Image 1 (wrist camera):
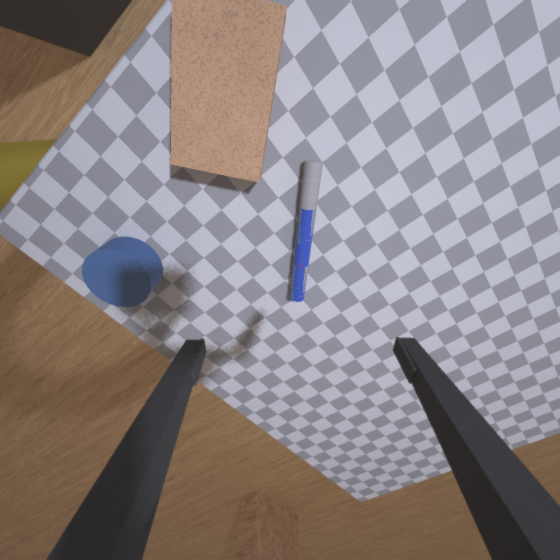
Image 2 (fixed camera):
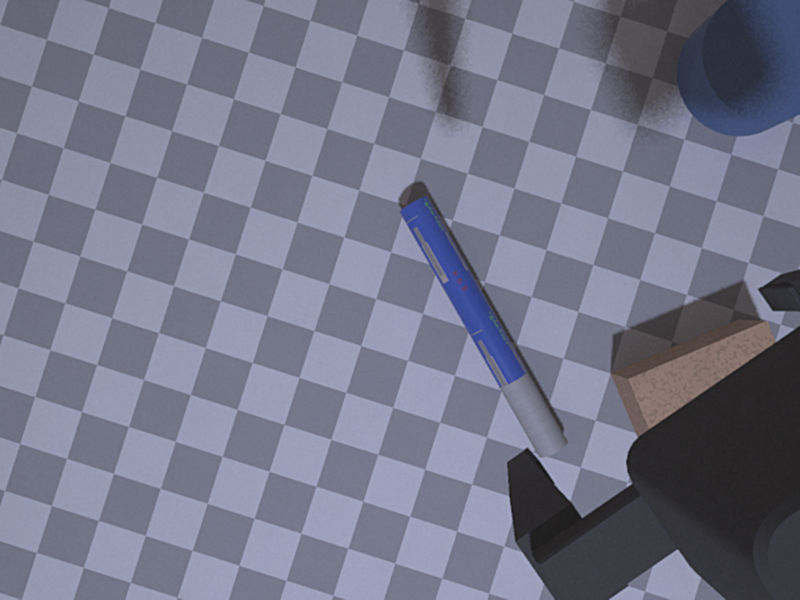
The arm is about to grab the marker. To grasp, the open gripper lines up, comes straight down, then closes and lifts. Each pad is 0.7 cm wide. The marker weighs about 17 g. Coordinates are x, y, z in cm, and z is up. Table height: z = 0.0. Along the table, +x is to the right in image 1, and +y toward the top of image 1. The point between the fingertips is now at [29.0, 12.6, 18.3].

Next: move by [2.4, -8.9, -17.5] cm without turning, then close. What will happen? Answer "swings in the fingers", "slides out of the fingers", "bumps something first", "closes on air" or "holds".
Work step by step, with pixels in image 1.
Open fingertips: [274, 295] and [342, 295]
Their height above the table: 0.8 cm
Way in: clear.
The fingers overlap it by 0.8 cm from their tips.
Width at the pads: 1.5 cm
Once gripped, the pads press on it head-on.
Weight: about 17 g
Center of mass: [304, 237], 6.8 cm horizontally from the middle of where it's gripped
The pads can hold that.
Answer: holds
